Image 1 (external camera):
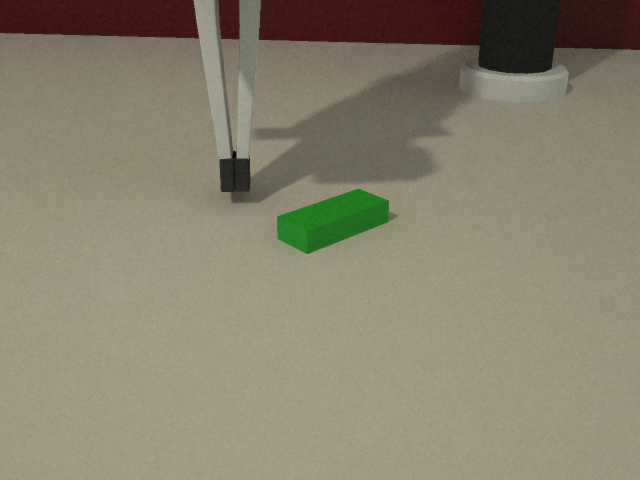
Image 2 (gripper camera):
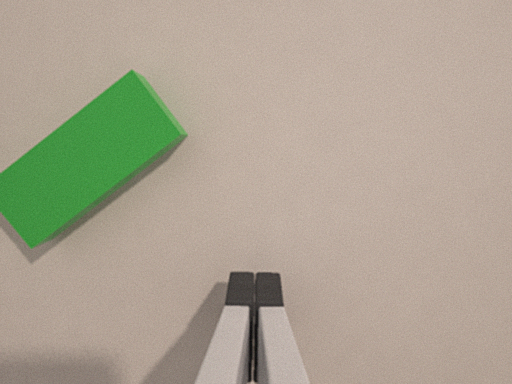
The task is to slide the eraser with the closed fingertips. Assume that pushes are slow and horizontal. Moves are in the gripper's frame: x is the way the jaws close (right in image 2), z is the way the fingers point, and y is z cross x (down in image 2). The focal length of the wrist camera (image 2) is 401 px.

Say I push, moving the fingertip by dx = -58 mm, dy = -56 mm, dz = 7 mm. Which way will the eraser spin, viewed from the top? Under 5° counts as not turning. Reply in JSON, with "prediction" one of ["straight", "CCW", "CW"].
{"prediction": "CCW"}

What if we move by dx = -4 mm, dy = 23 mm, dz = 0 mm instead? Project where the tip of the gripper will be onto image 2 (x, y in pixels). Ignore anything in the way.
(240, 373)

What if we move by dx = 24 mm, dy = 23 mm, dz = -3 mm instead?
(329, 382)

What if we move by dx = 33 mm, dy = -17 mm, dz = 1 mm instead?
(365, 256)
